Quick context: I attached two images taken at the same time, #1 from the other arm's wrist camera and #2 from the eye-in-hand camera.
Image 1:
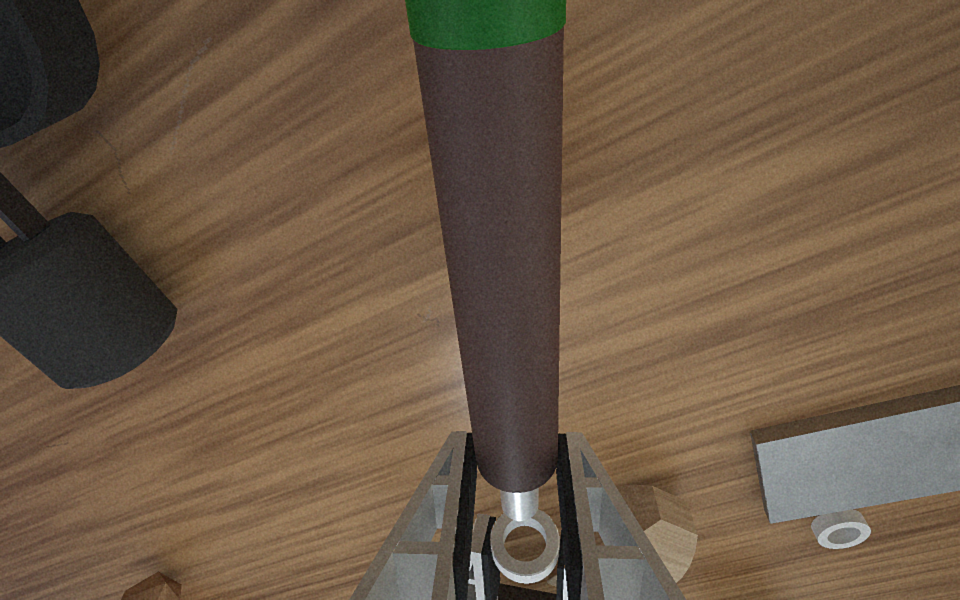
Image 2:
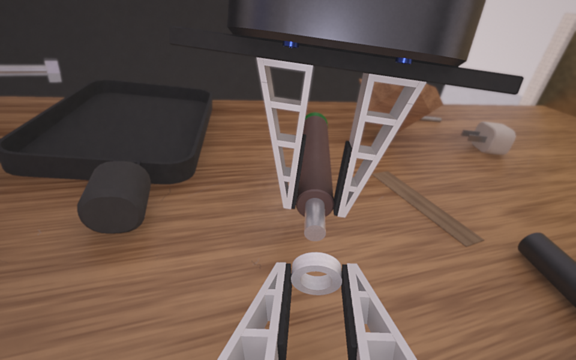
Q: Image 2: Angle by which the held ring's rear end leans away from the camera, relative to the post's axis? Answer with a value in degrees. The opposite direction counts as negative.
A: 6
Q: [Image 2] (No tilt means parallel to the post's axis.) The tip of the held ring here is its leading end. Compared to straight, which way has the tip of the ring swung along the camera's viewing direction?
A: Toward the camera
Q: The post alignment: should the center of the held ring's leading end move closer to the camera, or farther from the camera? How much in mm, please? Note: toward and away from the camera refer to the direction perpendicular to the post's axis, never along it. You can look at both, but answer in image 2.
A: closer, 0.3 mm
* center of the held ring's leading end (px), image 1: [524, 538]
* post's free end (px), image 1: [520, 503]
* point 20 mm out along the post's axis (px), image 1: [523, 547]
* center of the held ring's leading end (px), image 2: [316, 267]
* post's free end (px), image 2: [314, 233]
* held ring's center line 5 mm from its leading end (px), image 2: [316, 280]
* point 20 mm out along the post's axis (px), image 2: [315, 276]
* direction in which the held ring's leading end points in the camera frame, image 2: [0.09, -0.63, 0.77]
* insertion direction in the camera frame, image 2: [0.07, -0.55, 0.83]
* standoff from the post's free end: 15.9 mm
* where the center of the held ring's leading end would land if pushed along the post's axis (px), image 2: [316, 234]
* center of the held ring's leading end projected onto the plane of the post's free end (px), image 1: [522, 502]
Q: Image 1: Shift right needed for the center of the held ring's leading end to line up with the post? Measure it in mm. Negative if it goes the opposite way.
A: -0.5
